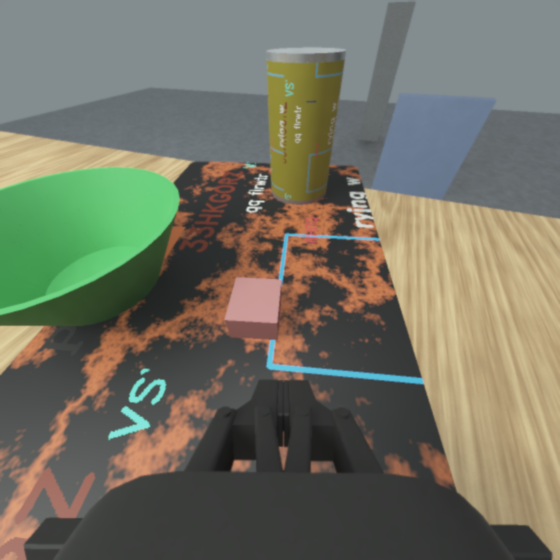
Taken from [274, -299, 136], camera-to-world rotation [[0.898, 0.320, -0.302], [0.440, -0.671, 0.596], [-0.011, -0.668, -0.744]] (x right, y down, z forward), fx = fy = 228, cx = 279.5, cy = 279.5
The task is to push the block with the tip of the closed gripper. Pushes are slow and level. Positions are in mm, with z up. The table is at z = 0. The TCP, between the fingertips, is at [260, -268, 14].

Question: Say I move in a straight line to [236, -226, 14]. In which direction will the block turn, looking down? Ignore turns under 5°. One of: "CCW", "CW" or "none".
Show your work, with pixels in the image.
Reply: The push goes from [283, 393] to [277, 312].
In the image, it goes mostly up.
The center of mass is at [256, 307].
The push's line passes right of the center of mass.
Pushing up, right of the center of mass, turns it counterclockwise.
Answer: CCW

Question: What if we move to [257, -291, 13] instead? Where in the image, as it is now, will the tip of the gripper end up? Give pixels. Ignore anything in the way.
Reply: [255, 441]

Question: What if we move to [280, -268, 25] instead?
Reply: [324, 407]
